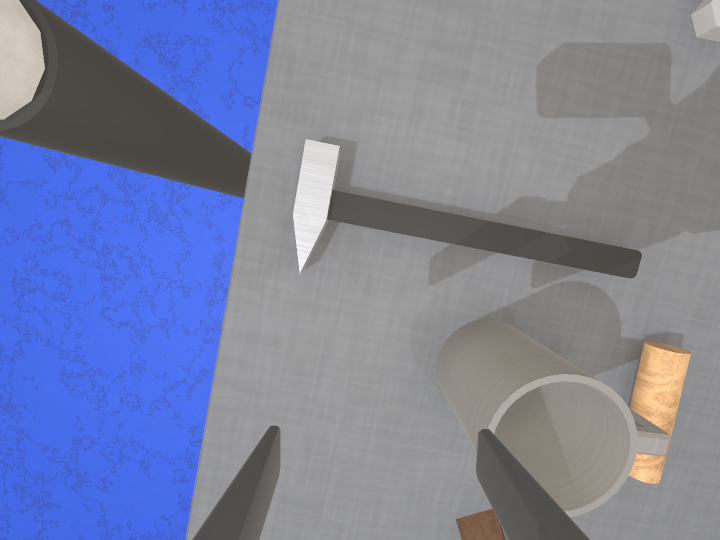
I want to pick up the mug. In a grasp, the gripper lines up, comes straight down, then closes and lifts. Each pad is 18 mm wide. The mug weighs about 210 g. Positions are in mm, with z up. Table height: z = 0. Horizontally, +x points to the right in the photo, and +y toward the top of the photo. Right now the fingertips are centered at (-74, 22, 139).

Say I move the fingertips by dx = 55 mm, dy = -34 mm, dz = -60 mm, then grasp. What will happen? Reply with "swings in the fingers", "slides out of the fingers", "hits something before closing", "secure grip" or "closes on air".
secure grip

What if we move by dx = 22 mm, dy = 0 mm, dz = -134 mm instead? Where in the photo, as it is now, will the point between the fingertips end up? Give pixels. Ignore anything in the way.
(397, 332)

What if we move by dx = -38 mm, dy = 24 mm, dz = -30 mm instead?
(280, 349)
